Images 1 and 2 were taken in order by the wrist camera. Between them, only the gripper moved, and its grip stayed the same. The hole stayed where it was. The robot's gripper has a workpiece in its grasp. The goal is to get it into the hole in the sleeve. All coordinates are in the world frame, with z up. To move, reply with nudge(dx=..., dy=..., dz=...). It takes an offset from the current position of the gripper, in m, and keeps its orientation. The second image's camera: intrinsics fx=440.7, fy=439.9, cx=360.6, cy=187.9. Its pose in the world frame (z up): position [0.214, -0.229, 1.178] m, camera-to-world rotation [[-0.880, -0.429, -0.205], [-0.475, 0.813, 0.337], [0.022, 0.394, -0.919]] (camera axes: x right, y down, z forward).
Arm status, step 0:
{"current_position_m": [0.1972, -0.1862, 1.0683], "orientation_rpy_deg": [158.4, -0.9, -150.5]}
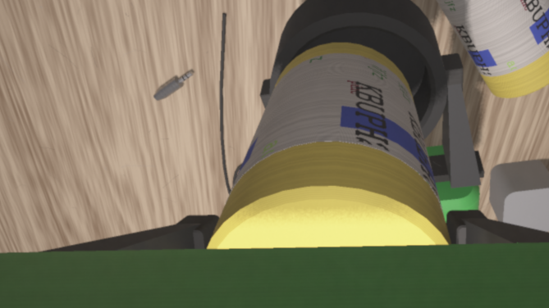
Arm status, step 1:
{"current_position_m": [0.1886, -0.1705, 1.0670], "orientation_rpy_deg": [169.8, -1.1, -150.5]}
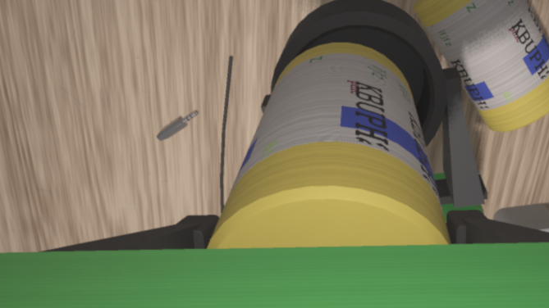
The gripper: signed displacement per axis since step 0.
[-0.0086, 0.0157, -0.0013]
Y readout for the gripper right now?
-0.1705 m
